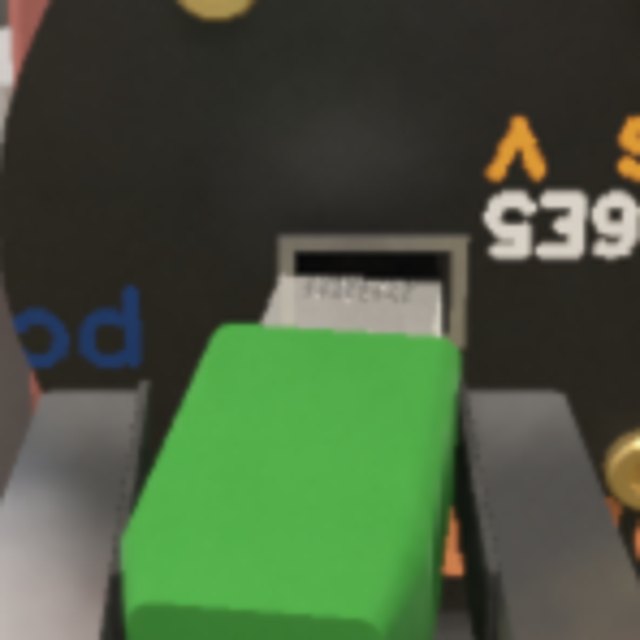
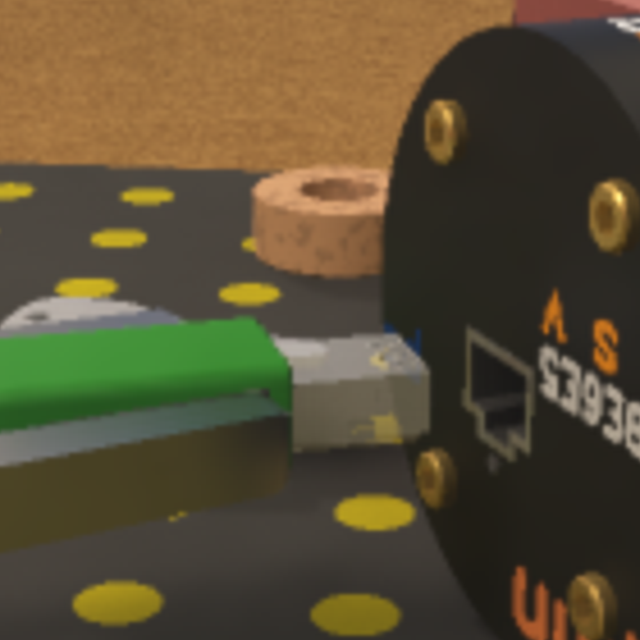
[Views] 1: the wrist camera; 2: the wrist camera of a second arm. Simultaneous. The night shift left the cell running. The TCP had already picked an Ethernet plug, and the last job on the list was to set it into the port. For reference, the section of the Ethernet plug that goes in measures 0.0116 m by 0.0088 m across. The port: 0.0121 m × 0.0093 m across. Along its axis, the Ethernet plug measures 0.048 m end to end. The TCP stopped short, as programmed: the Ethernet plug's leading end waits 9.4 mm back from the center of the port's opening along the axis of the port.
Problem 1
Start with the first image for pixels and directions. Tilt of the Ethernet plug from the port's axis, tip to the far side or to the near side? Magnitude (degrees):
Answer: Far side, 1 degree

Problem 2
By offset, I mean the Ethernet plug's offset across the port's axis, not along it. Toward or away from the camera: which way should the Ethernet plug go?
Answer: Away from the camera

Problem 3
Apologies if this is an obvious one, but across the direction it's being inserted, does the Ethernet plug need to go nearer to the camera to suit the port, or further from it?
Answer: further
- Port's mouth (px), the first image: (372, 293)
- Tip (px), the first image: (360, 320)
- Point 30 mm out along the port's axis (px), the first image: (390, 480)
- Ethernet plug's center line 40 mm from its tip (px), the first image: (277, 612)
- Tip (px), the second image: (413, 381)
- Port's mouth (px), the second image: (498, 389)
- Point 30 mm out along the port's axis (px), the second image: (233, 434)
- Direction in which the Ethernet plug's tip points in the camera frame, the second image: [0.96, -0.09, 0.28]
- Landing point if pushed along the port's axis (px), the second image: (493, 368)
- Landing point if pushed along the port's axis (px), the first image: (356, 270)
